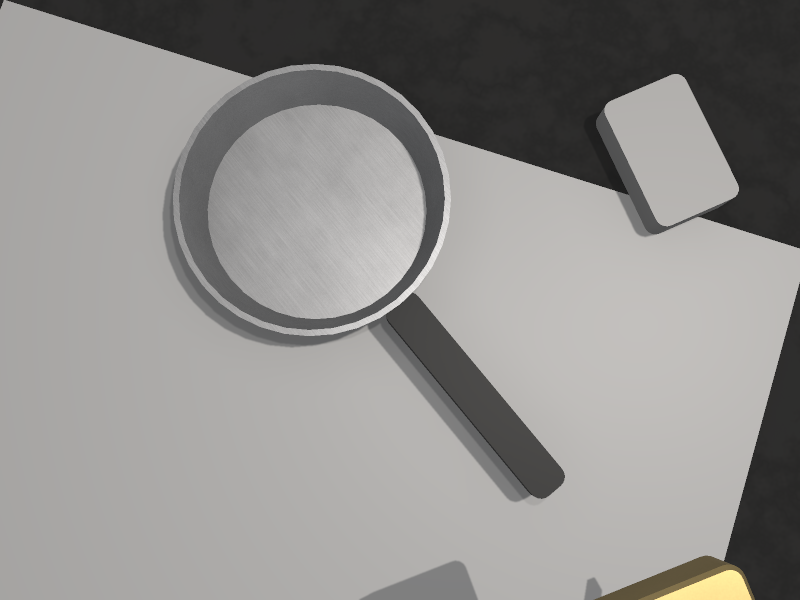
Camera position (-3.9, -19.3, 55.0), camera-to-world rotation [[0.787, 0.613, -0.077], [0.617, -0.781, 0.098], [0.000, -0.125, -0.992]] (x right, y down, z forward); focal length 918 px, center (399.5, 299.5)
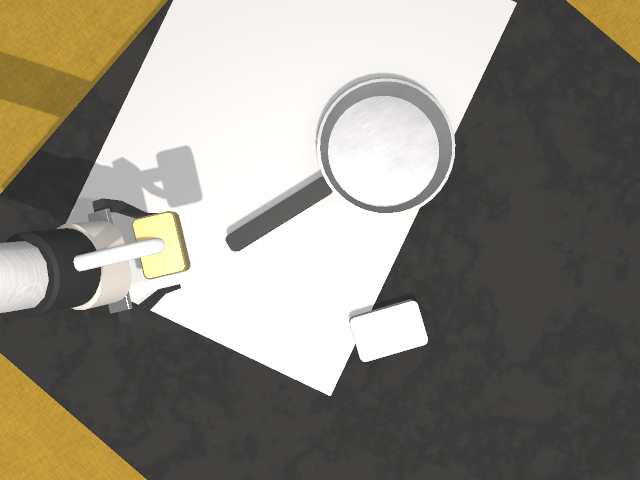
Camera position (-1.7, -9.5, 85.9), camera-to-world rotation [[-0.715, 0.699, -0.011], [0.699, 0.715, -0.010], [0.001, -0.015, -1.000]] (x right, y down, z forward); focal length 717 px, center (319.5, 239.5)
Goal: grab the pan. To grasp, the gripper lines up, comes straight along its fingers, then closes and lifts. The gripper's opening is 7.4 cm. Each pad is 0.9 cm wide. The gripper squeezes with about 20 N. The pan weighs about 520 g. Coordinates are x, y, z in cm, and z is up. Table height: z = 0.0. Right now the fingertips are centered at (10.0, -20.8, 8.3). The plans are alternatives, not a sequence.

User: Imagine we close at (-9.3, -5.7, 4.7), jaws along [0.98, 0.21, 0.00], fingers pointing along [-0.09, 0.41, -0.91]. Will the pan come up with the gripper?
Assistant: No

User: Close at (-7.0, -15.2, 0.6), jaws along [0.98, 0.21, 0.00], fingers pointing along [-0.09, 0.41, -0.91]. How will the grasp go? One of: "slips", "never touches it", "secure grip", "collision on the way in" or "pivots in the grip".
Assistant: collision on the way in
